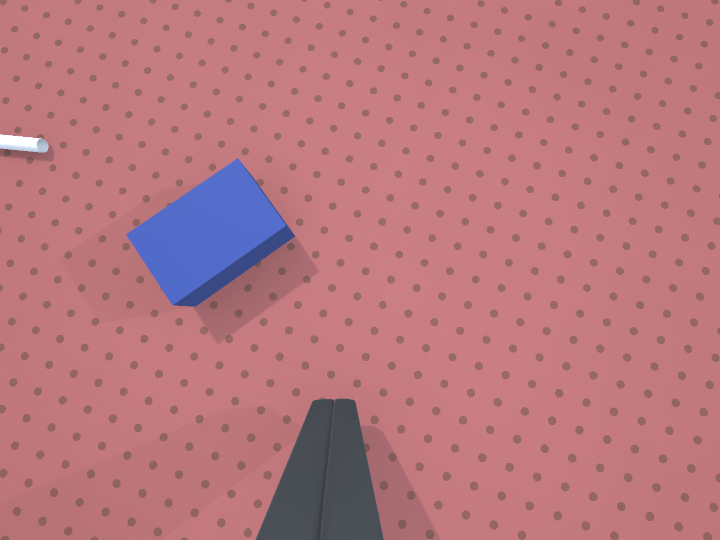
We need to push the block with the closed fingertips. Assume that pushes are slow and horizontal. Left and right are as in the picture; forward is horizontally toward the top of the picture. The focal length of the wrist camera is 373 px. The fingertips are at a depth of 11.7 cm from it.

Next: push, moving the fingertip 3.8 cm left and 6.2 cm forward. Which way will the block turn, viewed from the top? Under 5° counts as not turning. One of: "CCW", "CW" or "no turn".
CCW

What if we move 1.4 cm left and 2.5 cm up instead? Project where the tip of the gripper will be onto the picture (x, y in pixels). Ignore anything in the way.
(271, 436)

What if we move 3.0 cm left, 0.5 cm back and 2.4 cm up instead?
(208, 456)

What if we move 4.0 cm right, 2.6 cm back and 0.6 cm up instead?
(470, 510)

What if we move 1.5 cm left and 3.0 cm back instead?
(283, 512)

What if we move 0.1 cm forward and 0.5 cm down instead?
(336, 404)

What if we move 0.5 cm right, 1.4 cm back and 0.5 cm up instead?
(349, 463)

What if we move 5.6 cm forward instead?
(336, 235)
